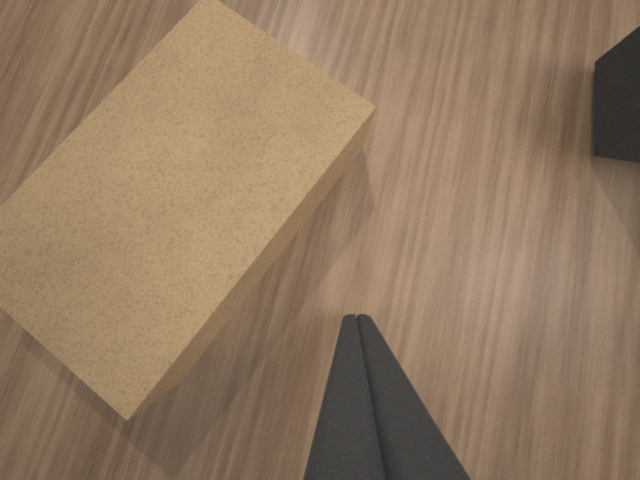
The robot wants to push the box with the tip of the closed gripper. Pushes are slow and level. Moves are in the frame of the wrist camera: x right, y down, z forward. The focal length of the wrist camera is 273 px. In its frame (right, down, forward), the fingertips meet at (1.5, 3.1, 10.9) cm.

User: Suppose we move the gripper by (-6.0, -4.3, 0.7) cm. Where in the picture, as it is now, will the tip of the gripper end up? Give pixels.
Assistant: (213, 210)

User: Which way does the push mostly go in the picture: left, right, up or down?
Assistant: left

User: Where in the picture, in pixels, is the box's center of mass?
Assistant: (192, 194)

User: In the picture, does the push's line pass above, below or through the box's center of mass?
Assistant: Through it

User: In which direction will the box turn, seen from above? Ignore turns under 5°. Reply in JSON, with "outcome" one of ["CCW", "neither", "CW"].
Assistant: {"outcome": "neither"}
